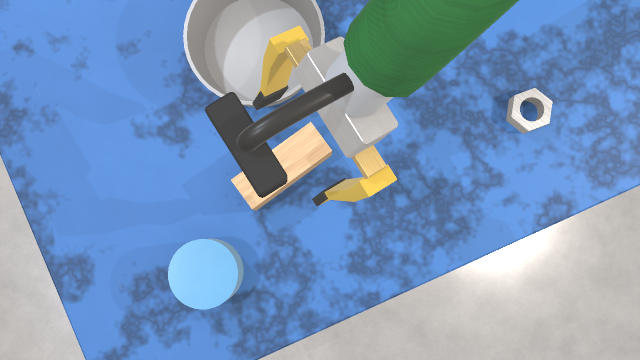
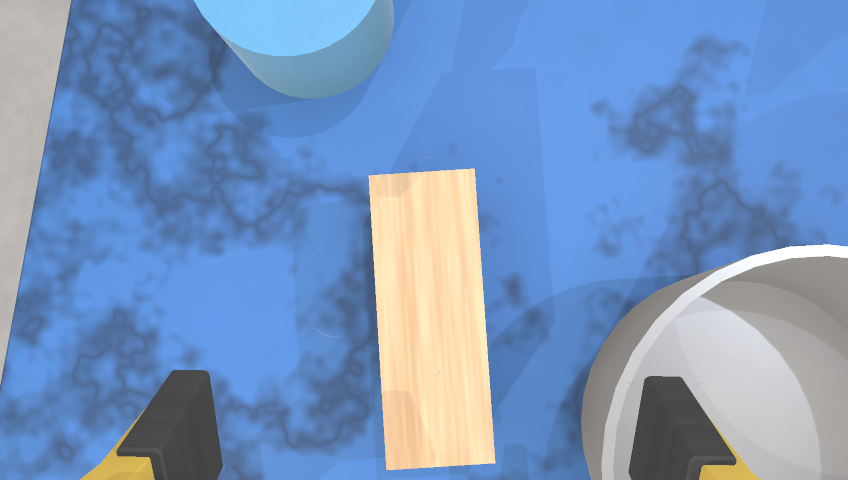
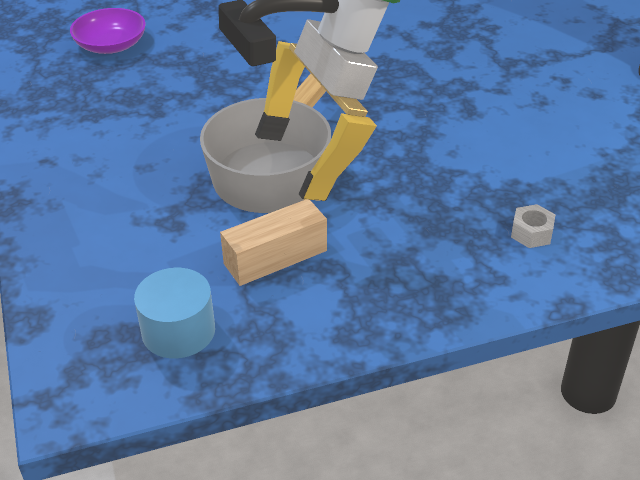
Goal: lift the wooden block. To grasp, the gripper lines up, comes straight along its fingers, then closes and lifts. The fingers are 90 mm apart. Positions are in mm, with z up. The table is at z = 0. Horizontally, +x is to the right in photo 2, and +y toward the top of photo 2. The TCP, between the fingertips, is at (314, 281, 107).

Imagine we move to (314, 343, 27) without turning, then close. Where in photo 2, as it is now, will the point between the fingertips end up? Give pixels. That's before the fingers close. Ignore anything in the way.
(427, 188)

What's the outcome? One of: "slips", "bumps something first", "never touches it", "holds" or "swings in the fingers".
holds

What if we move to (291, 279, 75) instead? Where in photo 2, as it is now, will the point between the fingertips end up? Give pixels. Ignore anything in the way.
(339, 402)

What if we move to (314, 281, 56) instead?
(425, 381)

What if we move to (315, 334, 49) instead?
(429, 207)

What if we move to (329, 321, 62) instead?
(475, 245)

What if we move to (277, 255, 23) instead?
(321, 437)

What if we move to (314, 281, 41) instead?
(426, 372)

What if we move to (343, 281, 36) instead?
(513, 370)
